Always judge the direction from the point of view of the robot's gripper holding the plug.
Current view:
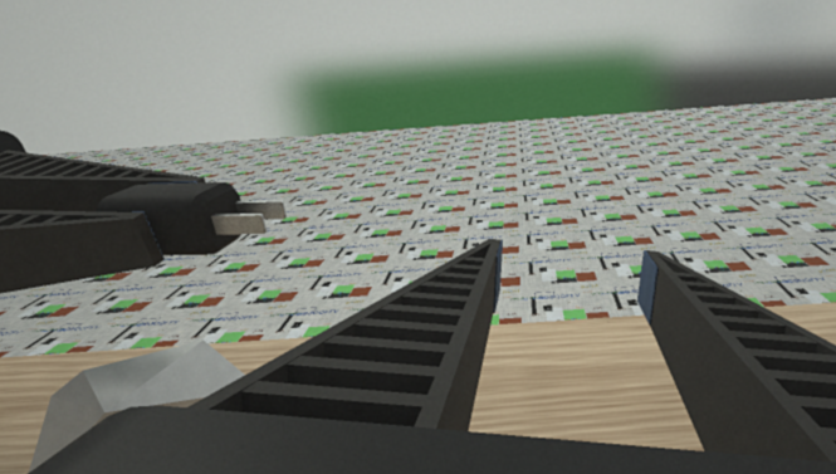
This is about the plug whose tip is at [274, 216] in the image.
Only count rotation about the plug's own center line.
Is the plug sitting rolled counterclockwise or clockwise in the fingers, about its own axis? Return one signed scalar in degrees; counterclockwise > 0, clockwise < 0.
5
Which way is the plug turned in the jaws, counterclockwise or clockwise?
Counterclockwise
